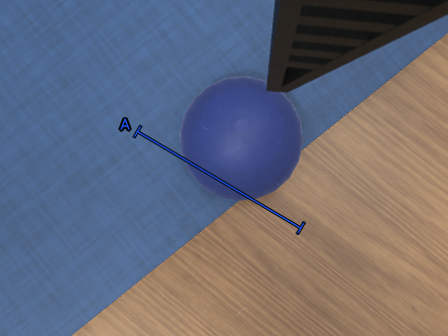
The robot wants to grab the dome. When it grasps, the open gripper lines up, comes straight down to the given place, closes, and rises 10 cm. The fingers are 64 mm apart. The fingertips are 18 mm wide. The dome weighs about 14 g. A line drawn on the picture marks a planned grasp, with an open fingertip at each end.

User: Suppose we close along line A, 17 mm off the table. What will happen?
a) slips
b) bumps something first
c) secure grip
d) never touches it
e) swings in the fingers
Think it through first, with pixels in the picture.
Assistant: Open fingertips: (137, 131) and (300, 228)
Way in: clear.
The fingers overlap it by 3 mm from their tips.
They meet a corner or a slope.
That's too steep for friction to hold.
Answer: a
